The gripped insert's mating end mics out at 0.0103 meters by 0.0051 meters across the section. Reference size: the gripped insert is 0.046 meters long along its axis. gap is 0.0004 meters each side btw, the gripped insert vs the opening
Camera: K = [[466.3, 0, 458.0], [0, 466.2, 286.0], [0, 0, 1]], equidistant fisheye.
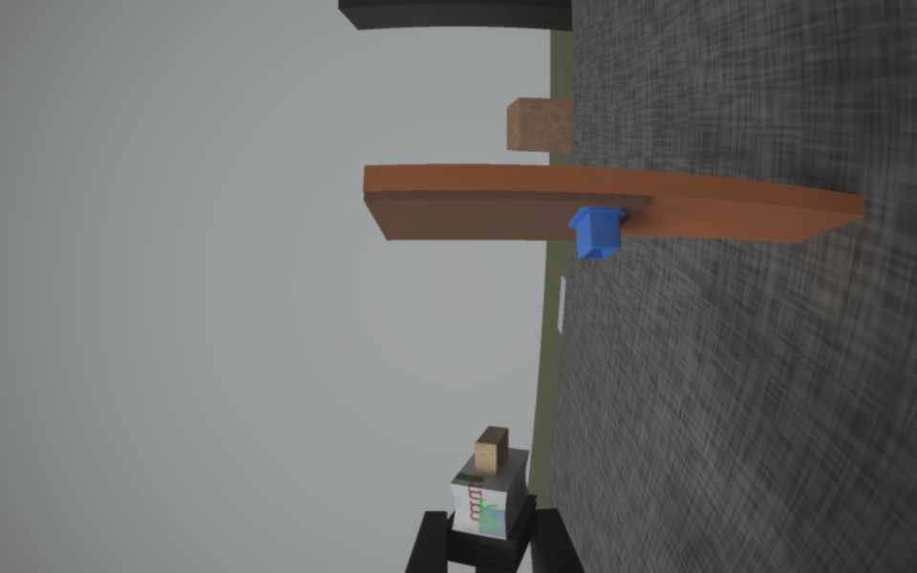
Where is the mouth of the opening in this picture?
(598, 253)

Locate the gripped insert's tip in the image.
(492, 434)

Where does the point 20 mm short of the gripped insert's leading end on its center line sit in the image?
(492, 505)

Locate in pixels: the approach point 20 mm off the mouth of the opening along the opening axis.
(602, 327)

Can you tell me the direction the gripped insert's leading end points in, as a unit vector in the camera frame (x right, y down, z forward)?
[-0.03, -0.99, -0.12]

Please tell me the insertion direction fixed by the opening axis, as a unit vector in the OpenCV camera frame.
[0.00, -0.99, 0.16]

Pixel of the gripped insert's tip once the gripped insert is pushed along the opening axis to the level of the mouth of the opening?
(491, 242)

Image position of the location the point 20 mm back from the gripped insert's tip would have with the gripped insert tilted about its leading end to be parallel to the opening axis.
(491, 514)

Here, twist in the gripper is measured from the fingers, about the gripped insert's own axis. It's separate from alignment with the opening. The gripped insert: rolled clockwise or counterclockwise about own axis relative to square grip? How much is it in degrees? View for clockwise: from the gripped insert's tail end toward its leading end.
21° counterclockwise

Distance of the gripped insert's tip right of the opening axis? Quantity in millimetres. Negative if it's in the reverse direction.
-27.6

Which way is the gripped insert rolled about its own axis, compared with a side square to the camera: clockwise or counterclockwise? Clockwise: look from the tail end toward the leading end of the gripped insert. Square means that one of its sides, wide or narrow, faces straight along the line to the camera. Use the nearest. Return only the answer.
Counterclockwise

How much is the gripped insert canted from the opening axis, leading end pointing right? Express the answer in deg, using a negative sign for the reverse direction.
1

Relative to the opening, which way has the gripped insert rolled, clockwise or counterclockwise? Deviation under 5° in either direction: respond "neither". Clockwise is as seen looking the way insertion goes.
Counterclockwise

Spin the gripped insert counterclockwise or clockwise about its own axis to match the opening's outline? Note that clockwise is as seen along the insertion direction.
Clockwise

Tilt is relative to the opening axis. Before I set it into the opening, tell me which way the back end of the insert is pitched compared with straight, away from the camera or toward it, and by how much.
Away from the camera by 16°

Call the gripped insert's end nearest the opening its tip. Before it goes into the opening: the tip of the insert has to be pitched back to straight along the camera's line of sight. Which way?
Away from the lens

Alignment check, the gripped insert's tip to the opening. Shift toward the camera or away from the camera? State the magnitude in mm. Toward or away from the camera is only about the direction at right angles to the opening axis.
16.4 mm away

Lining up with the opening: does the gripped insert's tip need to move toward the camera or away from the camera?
Away
